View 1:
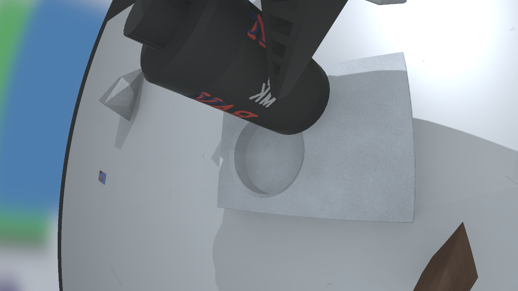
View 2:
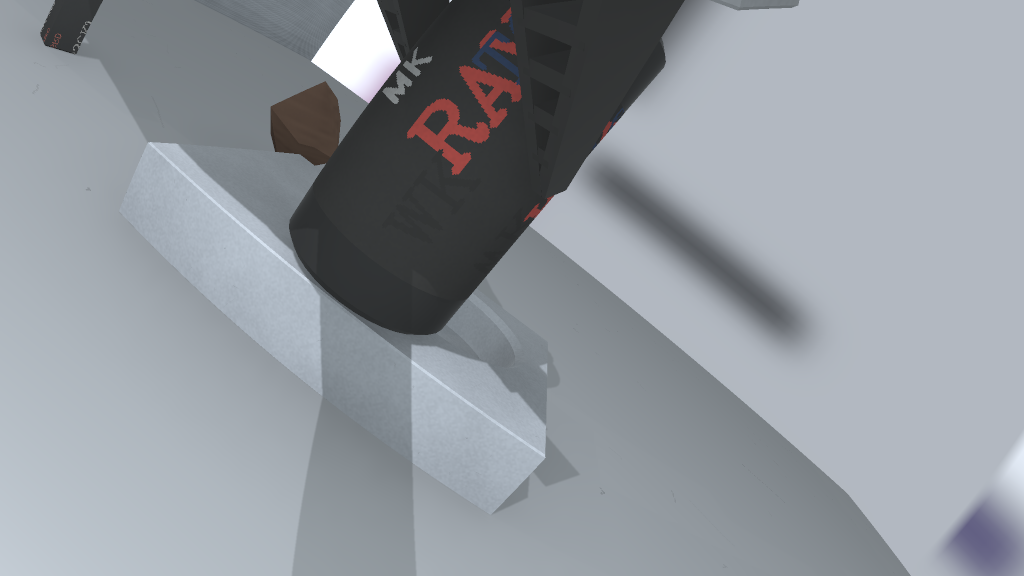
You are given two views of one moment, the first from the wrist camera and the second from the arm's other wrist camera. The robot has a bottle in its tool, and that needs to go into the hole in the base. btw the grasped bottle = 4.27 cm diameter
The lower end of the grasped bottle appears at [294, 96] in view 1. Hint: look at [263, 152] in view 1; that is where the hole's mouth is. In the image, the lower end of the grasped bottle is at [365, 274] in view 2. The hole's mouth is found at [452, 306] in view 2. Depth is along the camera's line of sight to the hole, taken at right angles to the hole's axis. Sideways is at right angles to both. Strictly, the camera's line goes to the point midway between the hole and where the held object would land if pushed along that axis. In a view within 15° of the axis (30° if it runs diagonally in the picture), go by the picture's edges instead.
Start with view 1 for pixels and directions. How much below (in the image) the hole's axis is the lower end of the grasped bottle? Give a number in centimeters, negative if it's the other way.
-3.5
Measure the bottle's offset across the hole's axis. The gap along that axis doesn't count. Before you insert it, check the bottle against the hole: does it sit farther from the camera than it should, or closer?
Closer
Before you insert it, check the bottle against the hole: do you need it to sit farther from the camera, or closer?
Farther
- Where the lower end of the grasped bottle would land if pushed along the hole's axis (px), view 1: [296, 98]
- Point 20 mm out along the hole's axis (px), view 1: [240, 146]
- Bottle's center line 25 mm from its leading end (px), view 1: [266, 78]
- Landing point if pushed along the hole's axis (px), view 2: [360, 282]
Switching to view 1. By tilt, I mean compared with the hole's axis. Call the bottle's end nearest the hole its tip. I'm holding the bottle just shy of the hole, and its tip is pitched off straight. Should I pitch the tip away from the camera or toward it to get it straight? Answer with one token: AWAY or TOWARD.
AWAY
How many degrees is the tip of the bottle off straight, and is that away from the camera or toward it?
3°, toward the camera
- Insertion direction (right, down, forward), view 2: [-0.60, 0.78, 0.20]
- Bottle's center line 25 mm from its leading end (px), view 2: [431, 186]
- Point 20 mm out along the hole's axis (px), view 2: [495, 249]
